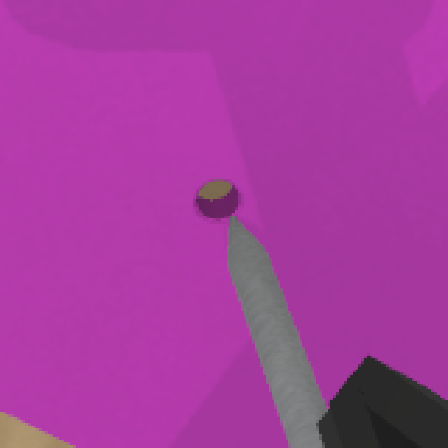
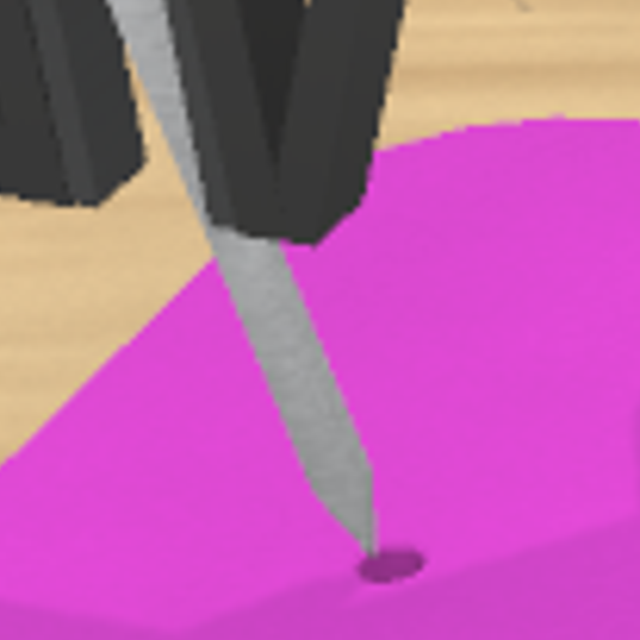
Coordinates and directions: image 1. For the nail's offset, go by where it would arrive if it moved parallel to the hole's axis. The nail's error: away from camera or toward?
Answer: Away from the camera.
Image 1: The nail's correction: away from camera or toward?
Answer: Toward the camera.
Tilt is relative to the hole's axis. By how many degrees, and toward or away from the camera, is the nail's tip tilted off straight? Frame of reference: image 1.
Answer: 10 degrees, toward the camera.
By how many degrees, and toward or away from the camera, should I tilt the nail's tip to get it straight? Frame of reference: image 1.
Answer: 10 degrees, away from the camera.
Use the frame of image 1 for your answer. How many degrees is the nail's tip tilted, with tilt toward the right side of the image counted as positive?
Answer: -2°
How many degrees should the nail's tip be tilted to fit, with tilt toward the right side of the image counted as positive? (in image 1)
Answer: 2°
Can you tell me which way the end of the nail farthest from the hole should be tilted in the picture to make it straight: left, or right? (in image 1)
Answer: Left
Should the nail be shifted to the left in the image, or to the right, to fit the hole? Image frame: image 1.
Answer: It should be shifted to the left.
